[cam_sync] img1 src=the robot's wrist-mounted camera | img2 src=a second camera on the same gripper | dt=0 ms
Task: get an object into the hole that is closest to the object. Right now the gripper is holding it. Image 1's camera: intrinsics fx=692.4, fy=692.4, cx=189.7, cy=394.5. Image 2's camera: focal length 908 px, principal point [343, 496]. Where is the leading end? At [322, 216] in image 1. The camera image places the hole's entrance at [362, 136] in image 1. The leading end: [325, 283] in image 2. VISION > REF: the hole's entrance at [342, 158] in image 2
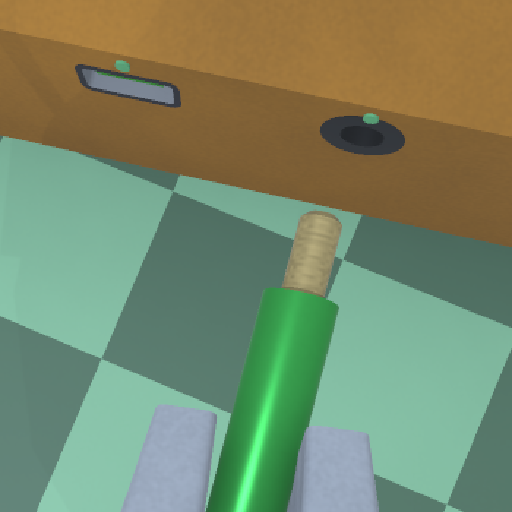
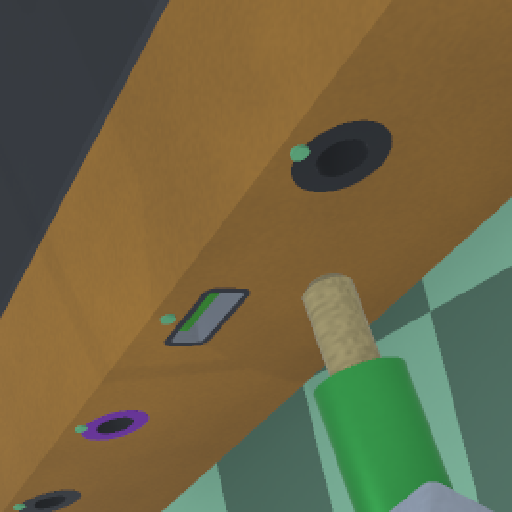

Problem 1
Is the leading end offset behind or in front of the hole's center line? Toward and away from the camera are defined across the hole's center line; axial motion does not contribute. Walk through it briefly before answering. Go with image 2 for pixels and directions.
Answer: Image 2: leading end at [325, 283], hole at [342, 158]
Image 1: leading end at [322, 216], hole at [362, 136]
Let g be the gap along the axis, d the offset away from image 2's camera, and s the offset to the right in image 2
s ≈ -6.4 mm
In image 2 it looks 10.4 mm out along the axis: 0.85 g + 0.53 d + 0.02 s = 10.4
In image 1 it looks -2.5 mm across the axis (right is positive): -0.76 d + 0.65 s = -2.5
Solving: g = 13.7 mm, d = -2.2 mm
=> In front
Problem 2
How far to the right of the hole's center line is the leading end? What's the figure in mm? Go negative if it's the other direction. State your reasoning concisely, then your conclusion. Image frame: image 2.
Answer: Leading end at [325, 283], hole at [342, 158]
Gap along the axis ≈ 13.8 mm
Pushed straight in, it lands at [283, 170]
Its miss has a component of 59.9 px to the left
Scale that way ≈ 9.41 px/mm
Offset = 59.9 / 9.41 = 6.4 mm
=> -6.4
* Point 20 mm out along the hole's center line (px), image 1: [328, 278]
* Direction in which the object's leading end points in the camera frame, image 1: [0.25, -0.97, 0.02]
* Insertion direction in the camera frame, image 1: [0.23, -0.97, 0.03]
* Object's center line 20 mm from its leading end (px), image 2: [389, 462]
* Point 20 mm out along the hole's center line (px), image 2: [406, 320]
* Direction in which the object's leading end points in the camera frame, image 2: [-0.32, -0.92, 0.20]
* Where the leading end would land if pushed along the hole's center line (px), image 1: [347, 111]
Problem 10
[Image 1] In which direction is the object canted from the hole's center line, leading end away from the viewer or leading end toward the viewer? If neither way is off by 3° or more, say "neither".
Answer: neither
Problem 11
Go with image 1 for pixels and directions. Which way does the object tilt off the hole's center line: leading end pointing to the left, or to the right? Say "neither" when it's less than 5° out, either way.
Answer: neither
